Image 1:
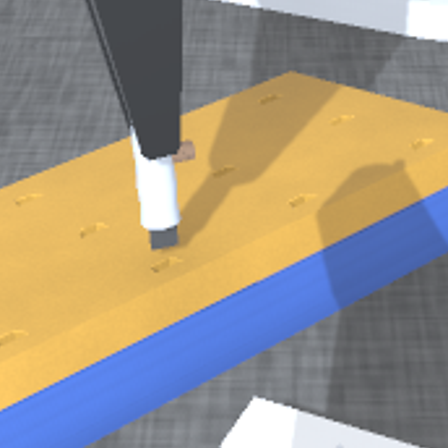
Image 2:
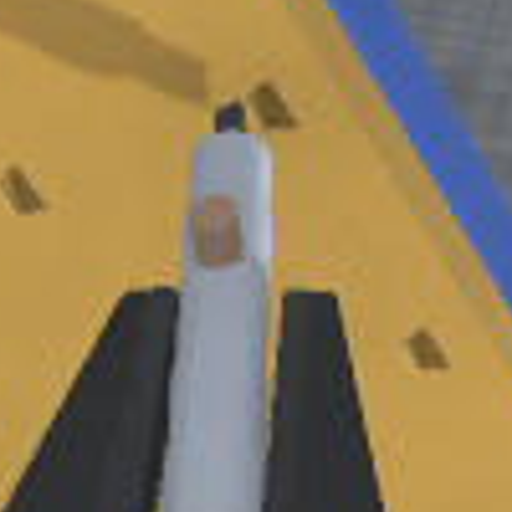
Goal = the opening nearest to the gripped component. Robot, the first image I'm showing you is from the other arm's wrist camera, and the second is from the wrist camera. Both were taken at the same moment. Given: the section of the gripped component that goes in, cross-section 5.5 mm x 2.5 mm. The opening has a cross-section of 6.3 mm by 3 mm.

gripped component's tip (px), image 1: (163, 244)
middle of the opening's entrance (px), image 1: (164, 264)
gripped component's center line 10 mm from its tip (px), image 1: (158, 198)
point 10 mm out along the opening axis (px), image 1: (156, 215)
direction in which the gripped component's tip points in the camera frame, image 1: [0.08, 0.95, 0.30]
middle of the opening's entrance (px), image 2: (267, 109)
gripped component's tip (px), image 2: (232, 123)
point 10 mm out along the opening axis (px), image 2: (256, 193)
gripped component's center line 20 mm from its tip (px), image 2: (224, 301)
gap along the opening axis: 0.003 m
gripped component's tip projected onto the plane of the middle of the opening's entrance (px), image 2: (235, 103)
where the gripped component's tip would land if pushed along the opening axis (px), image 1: (165, 257)

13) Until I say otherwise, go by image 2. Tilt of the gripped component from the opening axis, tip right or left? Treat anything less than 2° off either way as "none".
left

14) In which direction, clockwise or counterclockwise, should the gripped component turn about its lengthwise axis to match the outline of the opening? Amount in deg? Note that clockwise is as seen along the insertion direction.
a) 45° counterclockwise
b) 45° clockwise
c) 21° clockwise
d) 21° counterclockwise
d

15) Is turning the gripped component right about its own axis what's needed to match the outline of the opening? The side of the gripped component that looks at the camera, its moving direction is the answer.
no

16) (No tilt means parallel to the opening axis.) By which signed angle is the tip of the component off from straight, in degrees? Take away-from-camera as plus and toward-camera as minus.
+3°

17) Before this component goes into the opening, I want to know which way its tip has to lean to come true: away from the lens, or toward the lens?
Toward the lens

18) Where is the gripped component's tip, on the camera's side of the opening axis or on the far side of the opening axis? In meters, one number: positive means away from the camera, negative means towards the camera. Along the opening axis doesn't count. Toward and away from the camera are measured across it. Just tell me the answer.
0.000

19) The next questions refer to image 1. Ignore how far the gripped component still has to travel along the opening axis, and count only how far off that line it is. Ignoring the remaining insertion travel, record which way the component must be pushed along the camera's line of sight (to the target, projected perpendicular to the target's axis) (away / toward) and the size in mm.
Toward, 3 mm
